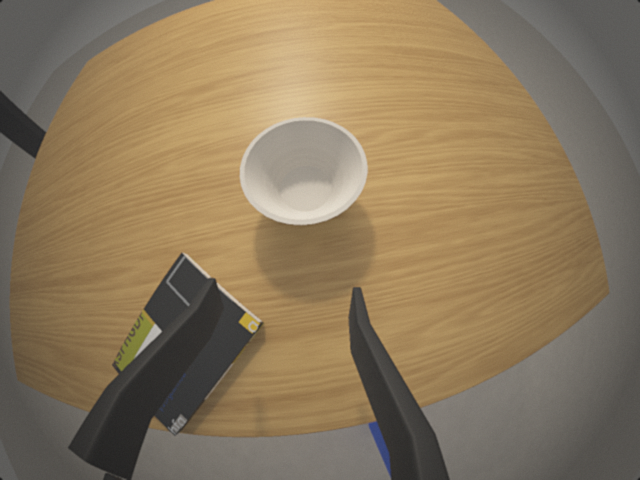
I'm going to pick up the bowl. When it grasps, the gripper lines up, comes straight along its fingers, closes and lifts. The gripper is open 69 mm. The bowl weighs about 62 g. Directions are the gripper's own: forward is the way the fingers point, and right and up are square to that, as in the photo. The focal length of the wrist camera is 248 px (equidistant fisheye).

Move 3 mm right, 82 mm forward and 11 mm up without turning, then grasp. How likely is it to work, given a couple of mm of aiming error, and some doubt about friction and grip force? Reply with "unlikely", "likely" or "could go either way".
unlikely

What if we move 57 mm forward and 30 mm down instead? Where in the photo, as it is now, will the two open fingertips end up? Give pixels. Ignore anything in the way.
(253, 274) and (341, 279)

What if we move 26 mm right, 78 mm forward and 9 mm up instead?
(288, 219) and (378, 223)
